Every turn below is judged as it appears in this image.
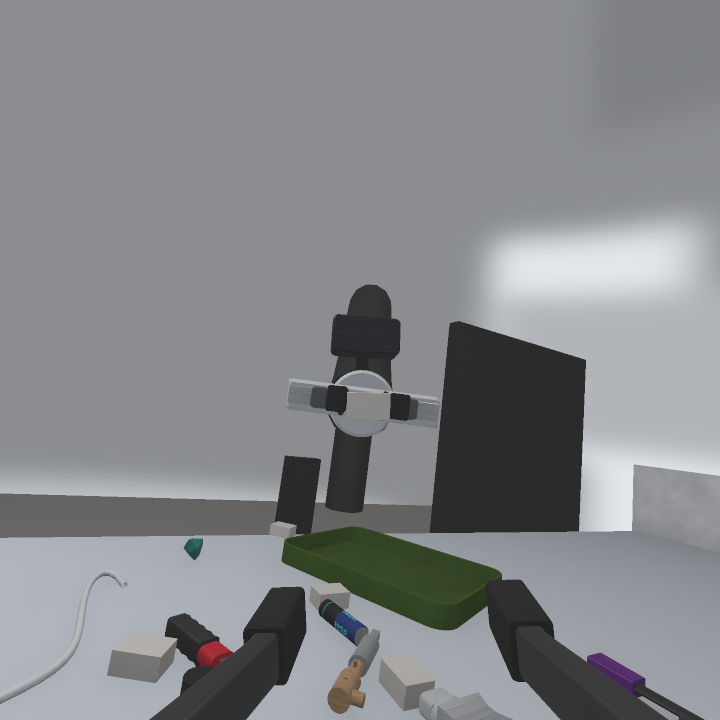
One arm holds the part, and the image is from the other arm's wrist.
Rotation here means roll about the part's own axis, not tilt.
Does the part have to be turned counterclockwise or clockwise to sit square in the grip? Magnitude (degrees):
6° clockwise
